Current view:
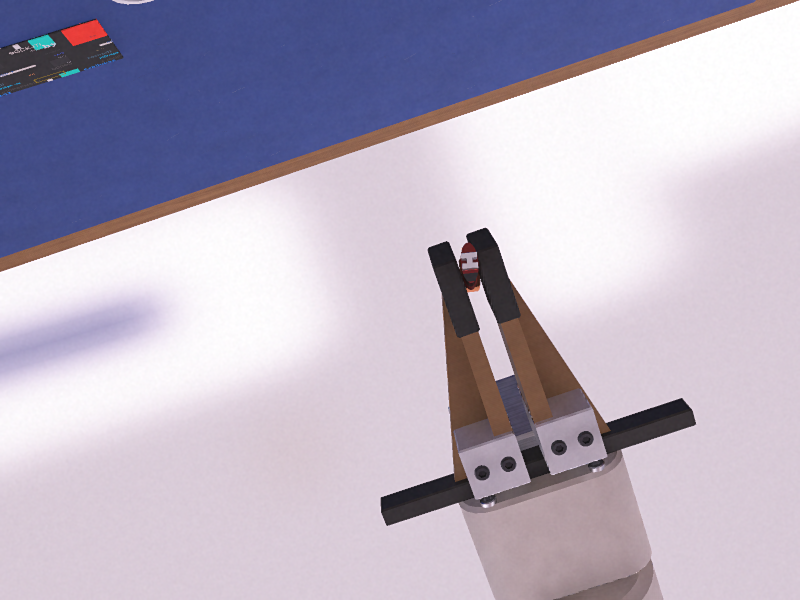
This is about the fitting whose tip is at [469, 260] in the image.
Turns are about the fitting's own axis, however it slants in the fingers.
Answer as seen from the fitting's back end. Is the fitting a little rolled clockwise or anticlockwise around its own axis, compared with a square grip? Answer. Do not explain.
anticlockwise
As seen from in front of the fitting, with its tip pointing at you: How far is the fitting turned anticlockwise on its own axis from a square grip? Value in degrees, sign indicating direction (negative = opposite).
-13
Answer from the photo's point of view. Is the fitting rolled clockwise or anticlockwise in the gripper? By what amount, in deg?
clockwise, 13°
